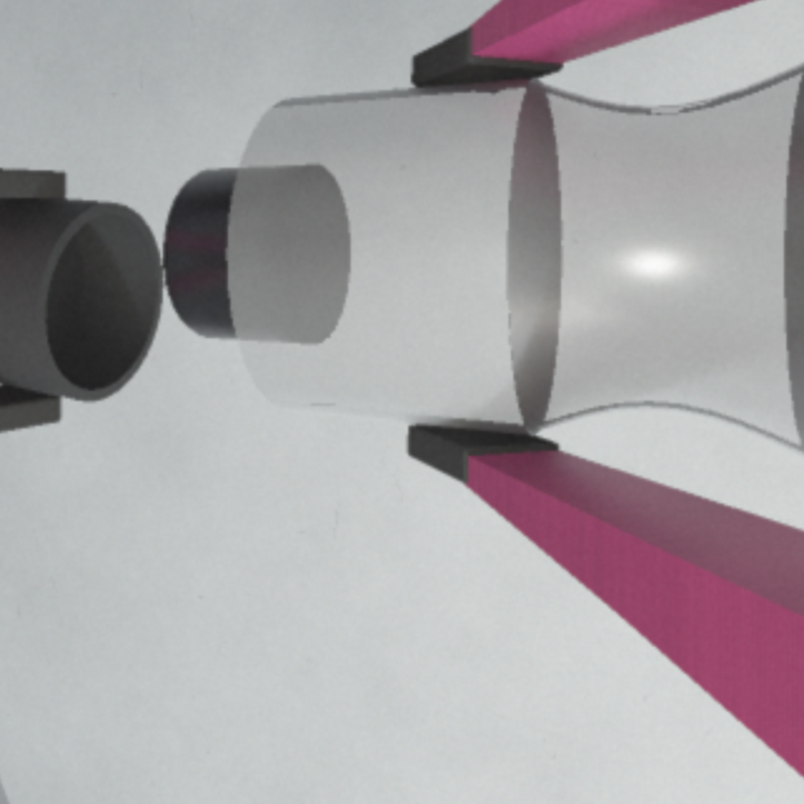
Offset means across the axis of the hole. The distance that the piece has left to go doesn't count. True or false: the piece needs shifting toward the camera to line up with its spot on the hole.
True
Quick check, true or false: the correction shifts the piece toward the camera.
True
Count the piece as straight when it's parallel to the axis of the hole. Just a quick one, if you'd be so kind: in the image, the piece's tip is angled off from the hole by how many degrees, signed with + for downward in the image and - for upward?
+5°
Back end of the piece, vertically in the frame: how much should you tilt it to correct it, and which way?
5°, down
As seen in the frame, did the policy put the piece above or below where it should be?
Above
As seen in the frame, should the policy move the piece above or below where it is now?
Below
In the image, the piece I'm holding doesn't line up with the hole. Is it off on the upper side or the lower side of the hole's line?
upper
